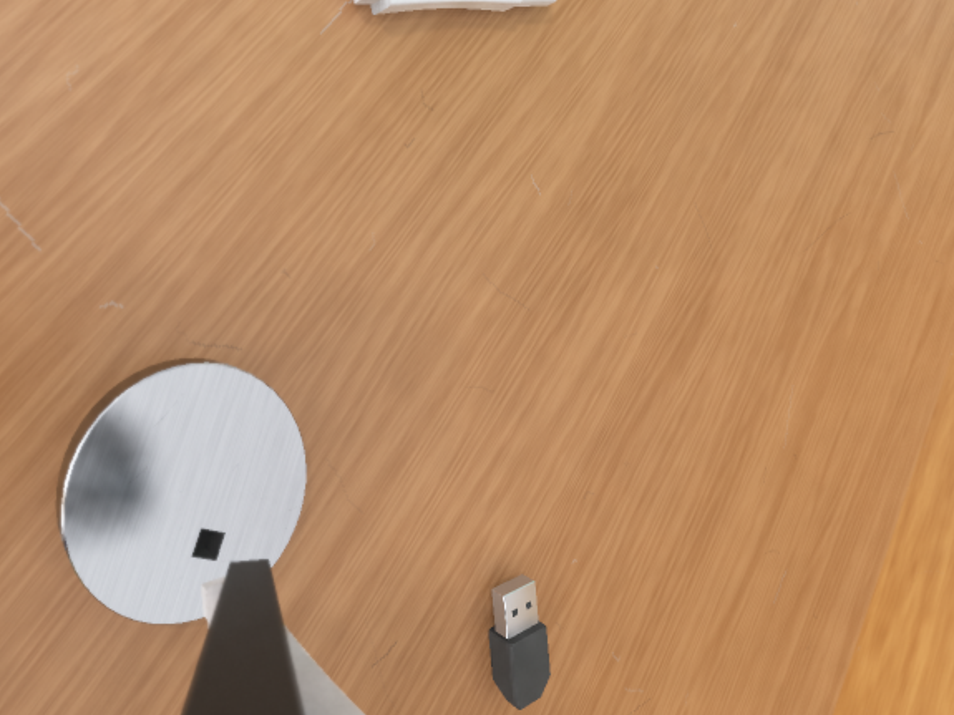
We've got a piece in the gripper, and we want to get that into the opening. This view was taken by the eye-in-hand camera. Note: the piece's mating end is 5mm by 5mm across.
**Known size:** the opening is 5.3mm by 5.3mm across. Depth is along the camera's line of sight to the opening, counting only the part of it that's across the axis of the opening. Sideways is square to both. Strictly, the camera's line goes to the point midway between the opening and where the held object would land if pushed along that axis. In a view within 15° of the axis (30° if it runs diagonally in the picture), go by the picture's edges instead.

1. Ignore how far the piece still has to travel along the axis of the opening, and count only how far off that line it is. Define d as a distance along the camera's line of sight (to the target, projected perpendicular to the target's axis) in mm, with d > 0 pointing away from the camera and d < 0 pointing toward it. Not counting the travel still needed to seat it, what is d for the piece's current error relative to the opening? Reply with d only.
-7
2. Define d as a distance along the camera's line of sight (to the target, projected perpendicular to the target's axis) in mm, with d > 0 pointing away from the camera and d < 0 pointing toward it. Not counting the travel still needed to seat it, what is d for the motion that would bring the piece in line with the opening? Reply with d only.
7
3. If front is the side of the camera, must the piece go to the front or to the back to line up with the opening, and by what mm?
To the back, 7 mm.
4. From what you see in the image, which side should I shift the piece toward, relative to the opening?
The right
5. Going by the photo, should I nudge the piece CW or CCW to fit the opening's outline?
Nudge it 24.7° CW.
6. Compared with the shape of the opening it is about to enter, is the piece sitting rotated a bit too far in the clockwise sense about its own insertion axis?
No
